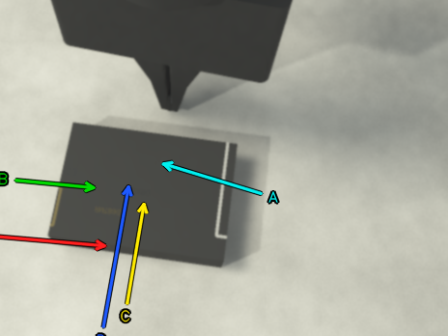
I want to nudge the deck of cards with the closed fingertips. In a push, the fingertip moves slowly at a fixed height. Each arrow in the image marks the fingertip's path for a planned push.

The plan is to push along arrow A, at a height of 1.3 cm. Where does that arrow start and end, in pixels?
From (261, 193) to (163, 163)

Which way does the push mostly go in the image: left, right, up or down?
left

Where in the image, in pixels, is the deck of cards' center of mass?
(145, 193)

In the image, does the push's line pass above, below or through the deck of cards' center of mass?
Above it

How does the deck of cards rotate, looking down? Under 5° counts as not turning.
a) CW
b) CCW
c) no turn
b
